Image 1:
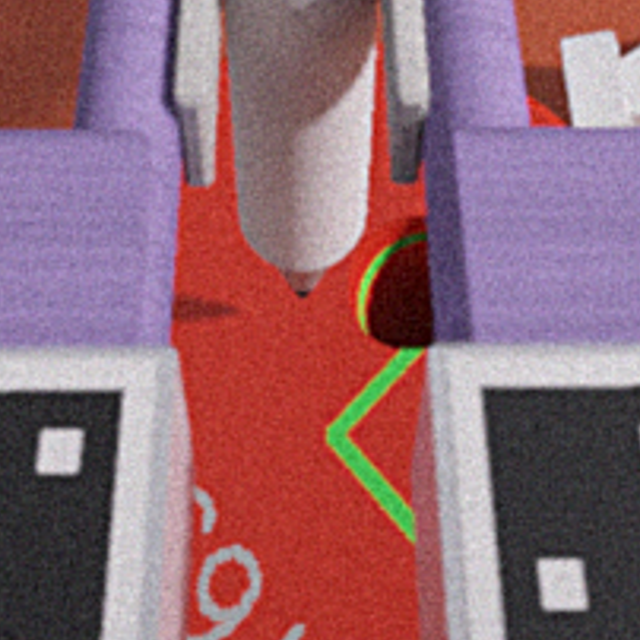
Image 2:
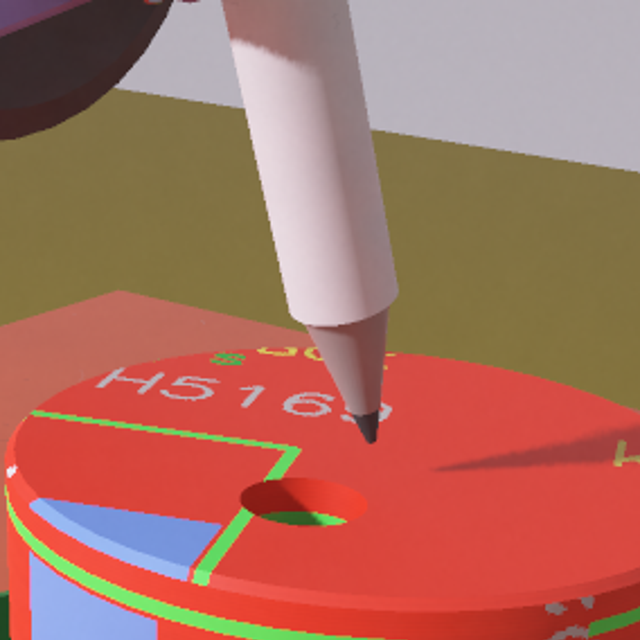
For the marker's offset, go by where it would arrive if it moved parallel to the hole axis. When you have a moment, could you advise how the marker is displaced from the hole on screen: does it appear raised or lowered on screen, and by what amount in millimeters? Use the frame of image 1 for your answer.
Lowered, 2.0 mm

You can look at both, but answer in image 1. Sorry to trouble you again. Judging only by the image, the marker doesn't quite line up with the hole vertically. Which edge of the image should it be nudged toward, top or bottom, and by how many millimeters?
Top, 2.0 mm

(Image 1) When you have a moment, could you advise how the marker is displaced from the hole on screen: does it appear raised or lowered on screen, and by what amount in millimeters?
Lowered, 2.0 mm

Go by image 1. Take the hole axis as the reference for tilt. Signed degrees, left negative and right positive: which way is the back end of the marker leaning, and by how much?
+17.6°

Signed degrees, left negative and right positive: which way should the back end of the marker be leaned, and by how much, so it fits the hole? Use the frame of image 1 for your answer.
-17.6°

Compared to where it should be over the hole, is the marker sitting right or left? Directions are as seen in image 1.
left

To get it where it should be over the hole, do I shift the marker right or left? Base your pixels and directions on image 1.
right
